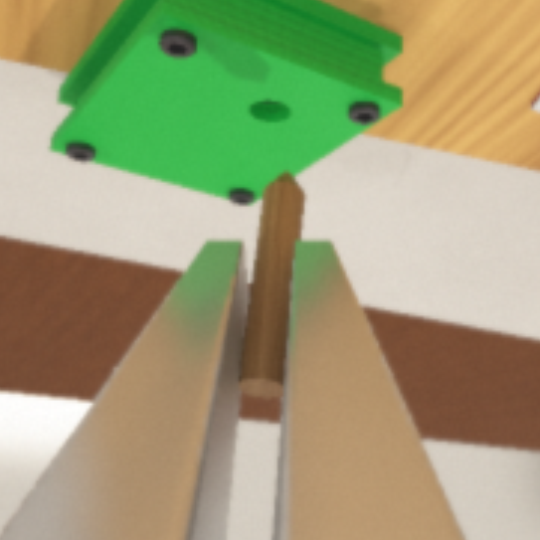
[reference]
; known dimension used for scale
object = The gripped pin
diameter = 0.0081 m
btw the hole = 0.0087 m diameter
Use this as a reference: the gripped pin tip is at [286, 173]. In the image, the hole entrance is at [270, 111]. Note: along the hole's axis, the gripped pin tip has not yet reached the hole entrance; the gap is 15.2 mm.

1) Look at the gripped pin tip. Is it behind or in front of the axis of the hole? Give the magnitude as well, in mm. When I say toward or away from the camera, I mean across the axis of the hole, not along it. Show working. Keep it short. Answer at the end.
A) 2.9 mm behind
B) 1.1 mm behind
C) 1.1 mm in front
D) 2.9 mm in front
Tip at [286, 173], hole at [270, 111]
Gap along the axis ≈ 15.2 mm
Pushed straight in, it lands at [289, 105]
Its miss has a component of 7.2 px toward the viewer
Scale that way ≈ 2.49 px/mm
Offset = 7.2 / 2.49 = 2.9 mm
=> D

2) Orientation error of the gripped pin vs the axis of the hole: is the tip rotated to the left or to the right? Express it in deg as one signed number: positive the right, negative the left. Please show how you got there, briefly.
Tip at [286, 173]
30 mm back along its center line: [270, 311]
If it were straight, that would be at [280, 323]
The difference has a component of 10.2 px to the left
At about 5.62 px/mm, that's 10.2 / 5.62 = 1.8 mm
Its back end leans asin(1.8 / 30) = 3° that way, so its tip points to the right
=> 3

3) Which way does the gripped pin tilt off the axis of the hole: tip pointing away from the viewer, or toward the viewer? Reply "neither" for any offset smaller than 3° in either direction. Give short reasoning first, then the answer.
If it were straight, the gripped pin would be seen about 64° from end-on
It's seen about 54° from end-on
Its back end leans 64 - 54 = 10° toward the viewer, so its tip points away from the viewer
=> Away

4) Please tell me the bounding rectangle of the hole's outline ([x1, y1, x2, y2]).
[248, 100, 291, 122]

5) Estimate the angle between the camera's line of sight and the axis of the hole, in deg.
60

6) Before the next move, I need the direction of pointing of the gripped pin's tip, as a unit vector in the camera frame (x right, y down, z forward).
[0.06, -0.85, 0.53]

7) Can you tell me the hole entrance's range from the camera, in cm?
17.4 cm

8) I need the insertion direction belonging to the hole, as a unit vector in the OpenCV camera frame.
[0.02, -0.93, 0.36]

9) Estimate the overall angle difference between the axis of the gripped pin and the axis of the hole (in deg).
11
